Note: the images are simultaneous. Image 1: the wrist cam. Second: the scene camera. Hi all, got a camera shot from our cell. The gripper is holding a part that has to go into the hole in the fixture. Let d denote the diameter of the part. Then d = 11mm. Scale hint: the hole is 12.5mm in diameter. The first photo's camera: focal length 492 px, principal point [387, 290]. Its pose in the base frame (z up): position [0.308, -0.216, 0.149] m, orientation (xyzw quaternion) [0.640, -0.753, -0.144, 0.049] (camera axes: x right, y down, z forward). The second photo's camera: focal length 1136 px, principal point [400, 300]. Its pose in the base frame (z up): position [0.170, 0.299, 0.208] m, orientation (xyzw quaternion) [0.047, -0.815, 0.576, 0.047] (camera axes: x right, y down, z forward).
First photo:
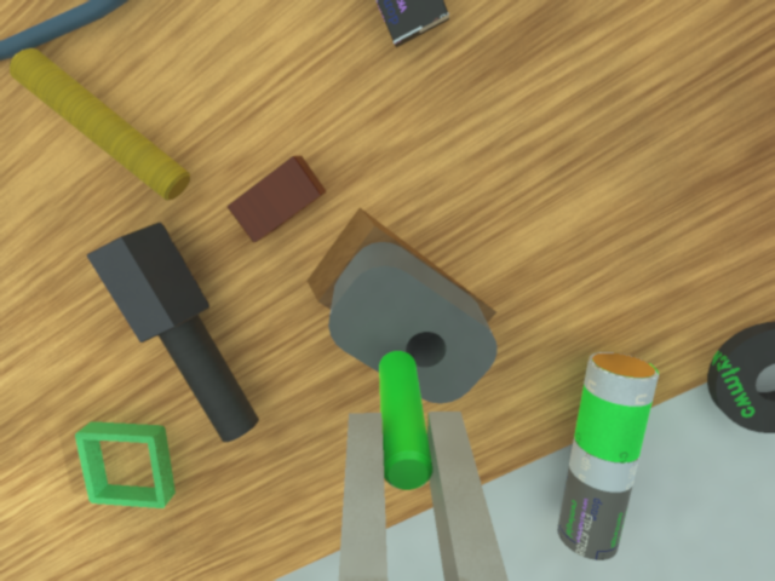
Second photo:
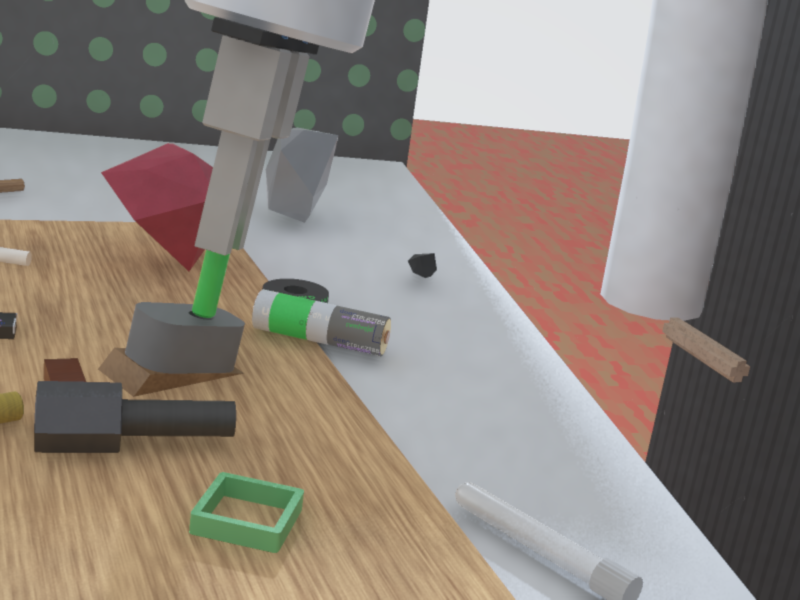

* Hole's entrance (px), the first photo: [426, 349]
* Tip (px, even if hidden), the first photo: [397, 365]
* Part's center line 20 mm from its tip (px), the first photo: [401, 404]
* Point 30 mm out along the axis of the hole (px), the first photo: [438, 409]
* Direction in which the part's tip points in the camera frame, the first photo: [-0.03, -0.38, 0.92]
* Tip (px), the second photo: [202, 314]
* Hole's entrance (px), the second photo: [201, 315]
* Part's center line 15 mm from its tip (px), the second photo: [210, 284]
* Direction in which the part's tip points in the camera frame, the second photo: [-0.26, 0.94, 0.21]
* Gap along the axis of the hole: 3.0 mm
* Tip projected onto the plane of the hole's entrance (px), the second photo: [201, 320]
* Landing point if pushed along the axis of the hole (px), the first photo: [396, 359]
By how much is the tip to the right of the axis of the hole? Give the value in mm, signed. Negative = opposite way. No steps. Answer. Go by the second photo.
0.6
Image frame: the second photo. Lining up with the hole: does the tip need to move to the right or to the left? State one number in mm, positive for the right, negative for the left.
-0.6
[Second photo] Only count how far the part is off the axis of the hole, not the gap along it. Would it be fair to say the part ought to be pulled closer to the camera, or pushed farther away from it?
pushed
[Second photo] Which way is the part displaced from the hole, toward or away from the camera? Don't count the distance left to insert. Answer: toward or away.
toward
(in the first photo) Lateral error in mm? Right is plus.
-9.3 mm
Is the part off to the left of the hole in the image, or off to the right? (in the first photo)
It's off to the left.
